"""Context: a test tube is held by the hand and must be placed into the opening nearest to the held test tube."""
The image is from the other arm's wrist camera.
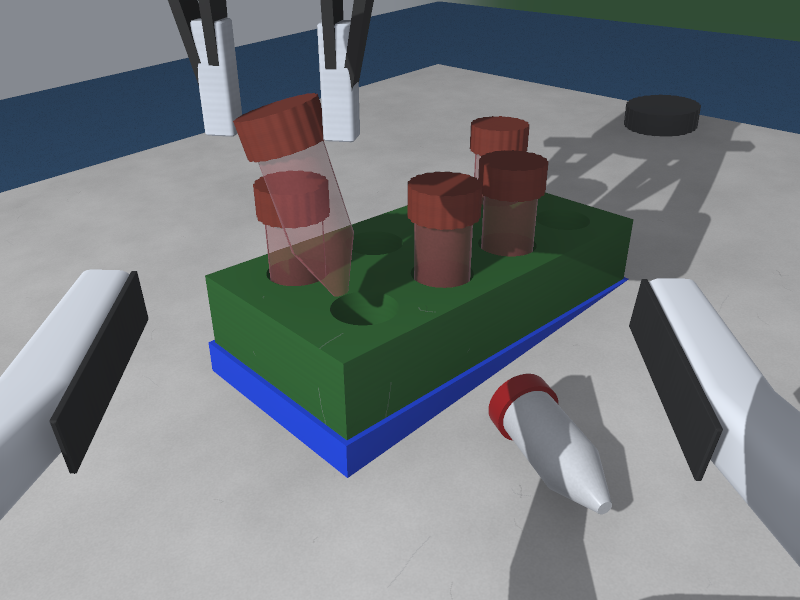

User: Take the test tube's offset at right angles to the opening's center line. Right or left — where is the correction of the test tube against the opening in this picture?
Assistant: Right
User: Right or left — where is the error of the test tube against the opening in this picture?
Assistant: Left
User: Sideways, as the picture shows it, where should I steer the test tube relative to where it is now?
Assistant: Further right
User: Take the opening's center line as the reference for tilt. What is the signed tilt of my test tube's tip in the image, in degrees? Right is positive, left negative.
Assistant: 15°
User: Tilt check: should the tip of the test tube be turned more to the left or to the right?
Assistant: left
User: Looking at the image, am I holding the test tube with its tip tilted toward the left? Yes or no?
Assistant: No
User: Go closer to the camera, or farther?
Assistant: Farther.
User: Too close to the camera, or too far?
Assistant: Too close.
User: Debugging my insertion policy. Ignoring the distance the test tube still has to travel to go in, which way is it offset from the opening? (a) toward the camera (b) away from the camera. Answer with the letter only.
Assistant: a
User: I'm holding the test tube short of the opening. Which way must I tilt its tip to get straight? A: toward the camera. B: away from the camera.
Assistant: B
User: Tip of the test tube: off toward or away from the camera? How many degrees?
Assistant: Toward, 4°
